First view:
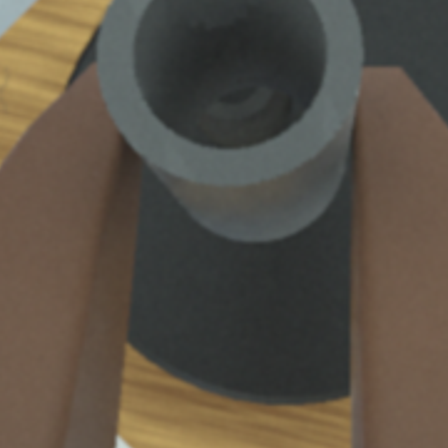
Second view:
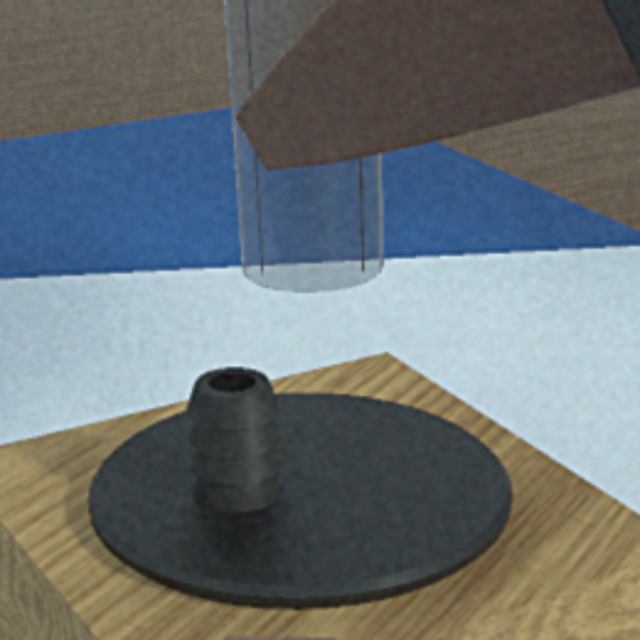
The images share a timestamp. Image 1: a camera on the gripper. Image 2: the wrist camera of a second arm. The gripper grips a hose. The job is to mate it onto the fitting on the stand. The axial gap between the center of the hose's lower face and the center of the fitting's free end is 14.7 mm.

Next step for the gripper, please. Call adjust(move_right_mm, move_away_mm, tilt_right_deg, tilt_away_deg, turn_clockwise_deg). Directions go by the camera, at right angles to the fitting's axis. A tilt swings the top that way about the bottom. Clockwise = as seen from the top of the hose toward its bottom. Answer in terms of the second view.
adjust(-10.5, 0.1, 1, -1, 0)
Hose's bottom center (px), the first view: (256, 151)
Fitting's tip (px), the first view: (232, 76)
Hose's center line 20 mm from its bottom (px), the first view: (246, 114)
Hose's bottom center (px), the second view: (313, 269)
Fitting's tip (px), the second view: (232, 382)
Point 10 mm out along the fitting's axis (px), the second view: (228, 307)
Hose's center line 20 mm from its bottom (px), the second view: (305, 101)
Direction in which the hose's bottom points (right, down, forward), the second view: [0.02, 0.86, 0.51]
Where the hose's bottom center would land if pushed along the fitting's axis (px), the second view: (314, 380)
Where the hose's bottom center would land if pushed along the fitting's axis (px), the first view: (263, 167)
